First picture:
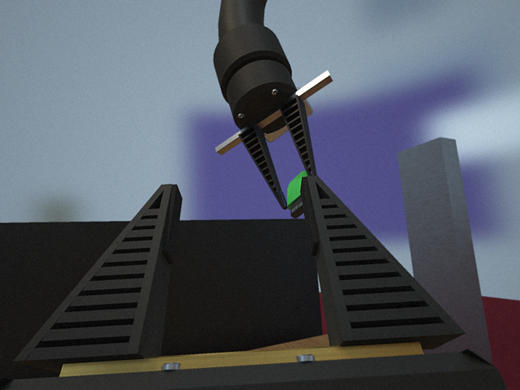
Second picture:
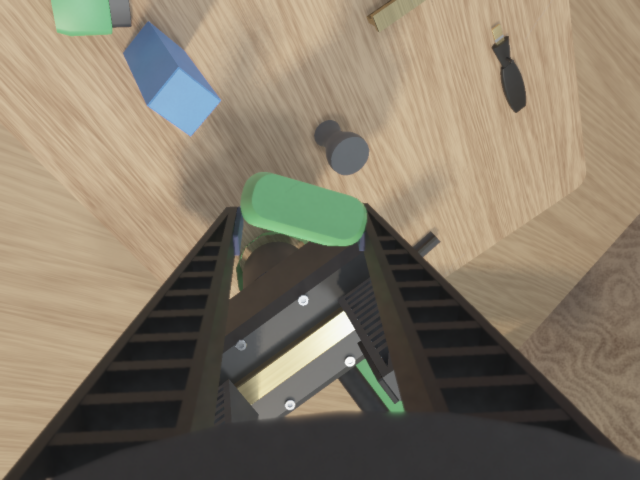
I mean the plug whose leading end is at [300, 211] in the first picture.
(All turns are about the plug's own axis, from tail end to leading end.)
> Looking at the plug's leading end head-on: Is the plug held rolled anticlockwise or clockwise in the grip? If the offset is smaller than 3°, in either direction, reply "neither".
anticlockwise

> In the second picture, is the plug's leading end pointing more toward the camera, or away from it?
away

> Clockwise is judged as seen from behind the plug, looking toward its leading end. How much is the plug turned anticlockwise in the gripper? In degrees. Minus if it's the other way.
-17

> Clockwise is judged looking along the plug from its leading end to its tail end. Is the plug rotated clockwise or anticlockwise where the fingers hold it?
anticlockwise

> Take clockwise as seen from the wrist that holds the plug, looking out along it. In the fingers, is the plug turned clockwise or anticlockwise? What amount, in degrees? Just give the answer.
17° clockwise
